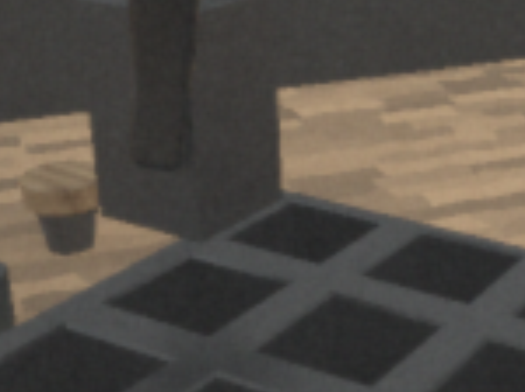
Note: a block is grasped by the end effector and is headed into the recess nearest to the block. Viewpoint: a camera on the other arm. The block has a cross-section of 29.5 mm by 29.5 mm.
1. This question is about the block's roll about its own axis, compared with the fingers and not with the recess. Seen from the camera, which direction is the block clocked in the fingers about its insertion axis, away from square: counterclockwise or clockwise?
clockwise

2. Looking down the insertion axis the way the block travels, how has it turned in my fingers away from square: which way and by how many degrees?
Clockwise, 26 degrees

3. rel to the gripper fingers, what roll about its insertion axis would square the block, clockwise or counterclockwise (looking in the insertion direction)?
counterclockwise
